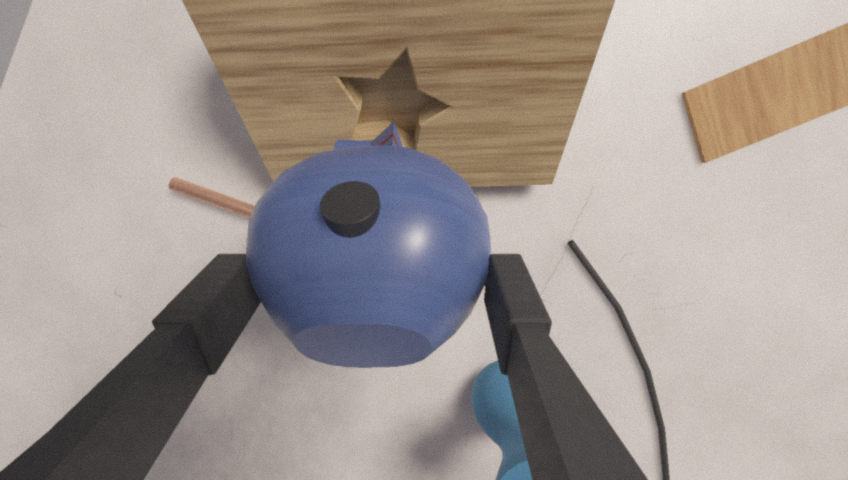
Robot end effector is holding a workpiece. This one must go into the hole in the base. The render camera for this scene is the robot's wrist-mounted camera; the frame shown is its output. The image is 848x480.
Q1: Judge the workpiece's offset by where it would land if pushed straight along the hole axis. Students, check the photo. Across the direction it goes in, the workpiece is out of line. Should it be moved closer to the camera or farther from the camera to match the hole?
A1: Closer
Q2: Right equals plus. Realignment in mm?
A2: 1 mm
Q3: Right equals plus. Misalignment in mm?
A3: -1 mm
